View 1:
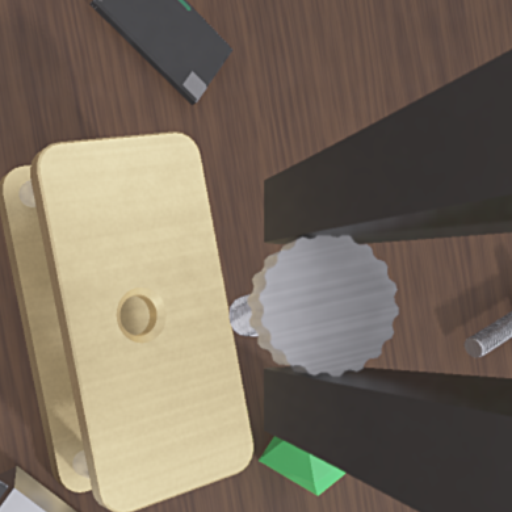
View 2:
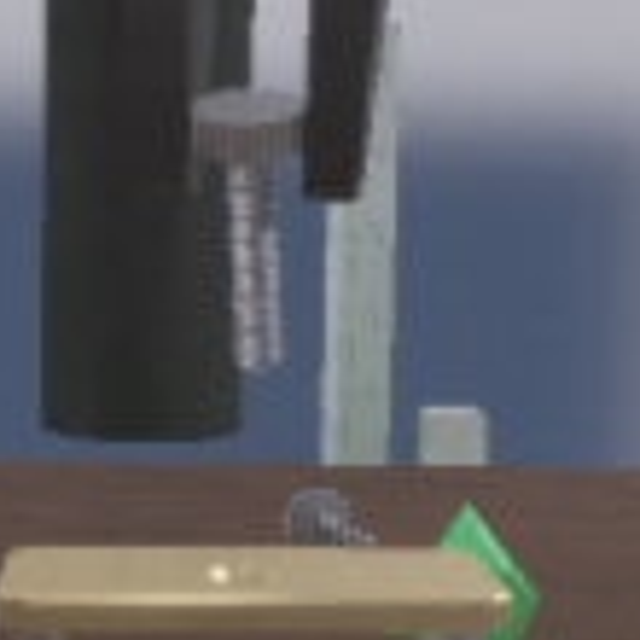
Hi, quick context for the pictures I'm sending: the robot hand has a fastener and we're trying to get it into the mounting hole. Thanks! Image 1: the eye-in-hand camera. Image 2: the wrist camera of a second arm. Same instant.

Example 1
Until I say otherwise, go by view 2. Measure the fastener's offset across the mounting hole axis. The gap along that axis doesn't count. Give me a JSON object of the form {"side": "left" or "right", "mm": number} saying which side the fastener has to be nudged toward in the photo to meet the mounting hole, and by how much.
{"side": "left", "mm": 1.3}

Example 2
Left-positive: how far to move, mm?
1.3 mm

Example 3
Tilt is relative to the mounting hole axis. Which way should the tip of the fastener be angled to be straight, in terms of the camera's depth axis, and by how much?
Toward the camera, 21°

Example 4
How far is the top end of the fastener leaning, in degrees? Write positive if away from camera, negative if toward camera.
-21°

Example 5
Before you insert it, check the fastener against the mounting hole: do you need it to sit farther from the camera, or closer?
Closer

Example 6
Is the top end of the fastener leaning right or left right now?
Left

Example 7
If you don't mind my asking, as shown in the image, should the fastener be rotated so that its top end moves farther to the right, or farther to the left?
Its top end should move 3° farther to the right.
